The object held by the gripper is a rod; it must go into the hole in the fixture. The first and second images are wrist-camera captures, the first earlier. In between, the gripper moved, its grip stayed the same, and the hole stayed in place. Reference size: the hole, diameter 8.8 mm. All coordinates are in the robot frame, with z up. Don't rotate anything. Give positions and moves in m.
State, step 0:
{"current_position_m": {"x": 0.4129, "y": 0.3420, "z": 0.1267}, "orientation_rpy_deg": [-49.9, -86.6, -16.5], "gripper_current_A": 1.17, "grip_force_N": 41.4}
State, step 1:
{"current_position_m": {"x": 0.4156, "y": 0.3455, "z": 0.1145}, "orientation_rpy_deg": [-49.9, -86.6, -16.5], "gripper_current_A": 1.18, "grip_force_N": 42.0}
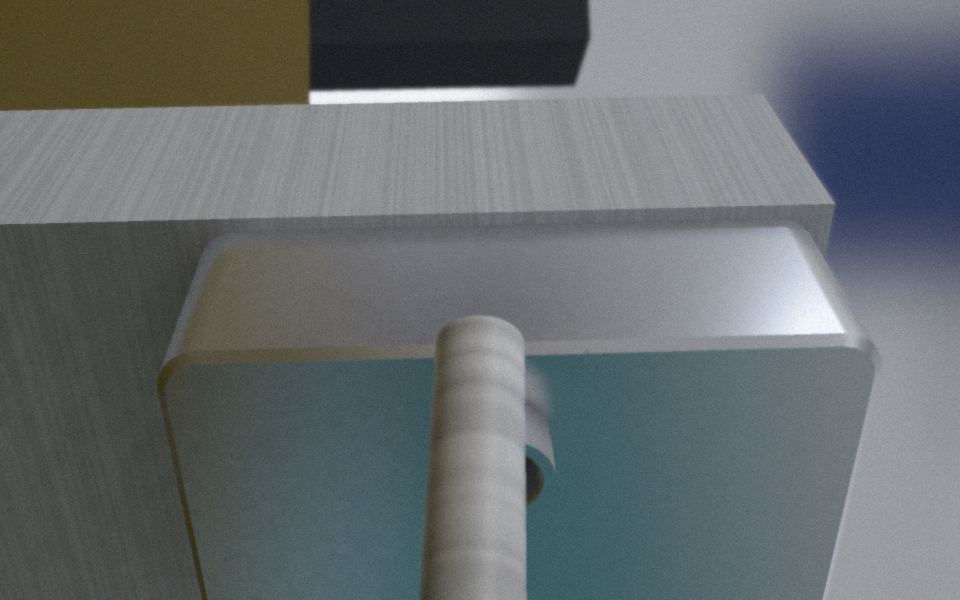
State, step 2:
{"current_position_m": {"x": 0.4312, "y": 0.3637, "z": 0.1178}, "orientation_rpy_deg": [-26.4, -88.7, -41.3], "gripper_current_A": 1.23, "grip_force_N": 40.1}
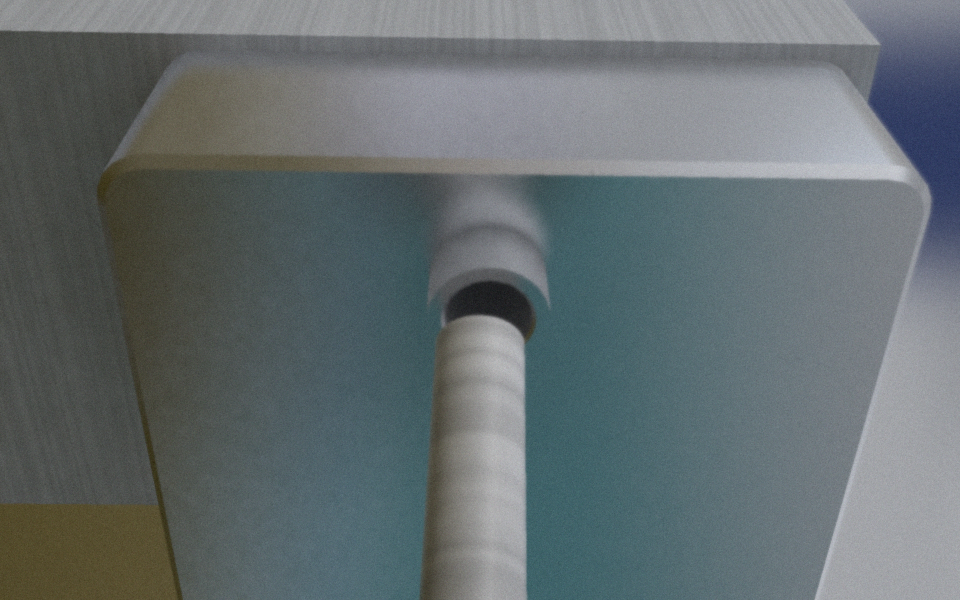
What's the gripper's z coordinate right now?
0.1178 m
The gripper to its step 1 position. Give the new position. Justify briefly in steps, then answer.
Now at {"x": 0.4312, "y": 0.3637, "z": 0.1178}
Move by {"x": -0.0156, "y": -0.0182, "z": -0.0033}
x: 0.4312 - 0.0156 = 0.4156
y: 0.3637 - 0.0182 = 0.3455
z: 0.1178 - 0.0033 = 0.1145
Final answer: {"x": 0.4156, "y": 0.3455, "z": 0.1145}
